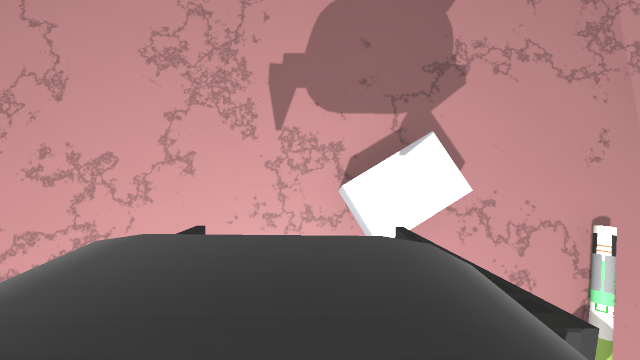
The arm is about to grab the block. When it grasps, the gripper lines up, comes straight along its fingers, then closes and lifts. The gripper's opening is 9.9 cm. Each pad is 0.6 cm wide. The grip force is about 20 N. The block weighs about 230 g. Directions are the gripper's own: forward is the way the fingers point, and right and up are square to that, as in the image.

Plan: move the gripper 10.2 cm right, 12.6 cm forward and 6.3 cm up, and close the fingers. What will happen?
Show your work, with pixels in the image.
Open fingertips: (365, 125) and (470, 126)
Their height above the table: 2.4 cm
Way in: clear.
Between the pads: nothing. They close 0.3 cm to the side of it.
Answer: The fingers miss it, and close on air.

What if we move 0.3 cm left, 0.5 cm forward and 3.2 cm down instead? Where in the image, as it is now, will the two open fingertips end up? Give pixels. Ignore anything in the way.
(206, 283) and (384, 285)

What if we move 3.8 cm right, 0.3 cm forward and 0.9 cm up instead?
(278, 212) and (466, 214)

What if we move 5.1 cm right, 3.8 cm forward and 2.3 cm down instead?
(306, 246) and (454, 247)

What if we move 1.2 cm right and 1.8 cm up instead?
(228, 197) and (421, 198)
